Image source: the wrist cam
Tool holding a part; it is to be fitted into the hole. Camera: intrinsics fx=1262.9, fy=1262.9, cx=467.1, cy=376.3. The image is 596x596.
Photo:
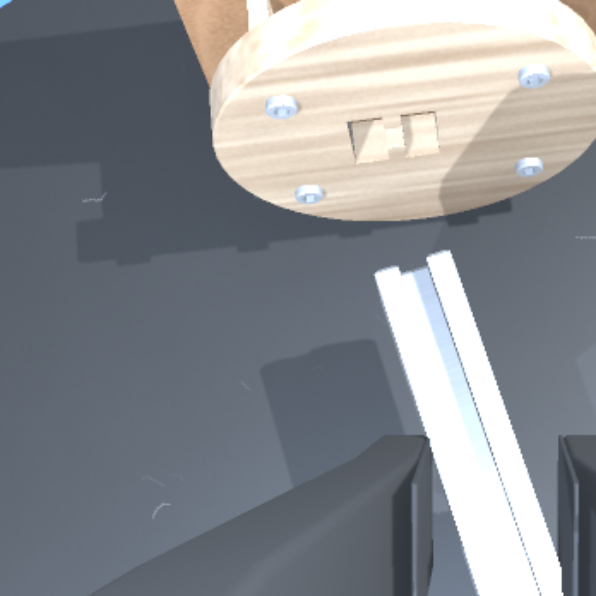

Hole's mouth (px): [394, 137]
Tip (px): [413, 273]
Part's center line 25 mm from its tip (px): [461, 415]
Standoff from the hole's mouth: 21.9 mm
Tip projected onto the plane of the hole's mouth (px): [398, 152]
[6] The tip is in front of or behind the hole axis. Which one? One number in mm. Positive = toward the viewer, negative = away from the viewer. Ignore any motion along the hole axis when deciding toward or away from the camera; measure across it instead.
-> -5.2
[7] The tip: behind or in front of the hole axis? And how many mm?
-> Behind, 5.2 mm
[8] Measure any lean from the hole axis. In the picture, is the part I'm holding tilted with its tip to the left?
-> Yes
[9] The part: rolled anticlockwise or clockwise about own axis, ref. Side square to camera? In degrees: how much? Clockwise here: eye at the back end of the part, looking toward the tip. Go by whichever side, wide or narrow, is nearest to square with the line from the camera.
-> Clockwise, 4°
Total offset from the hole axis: 5.2 mm
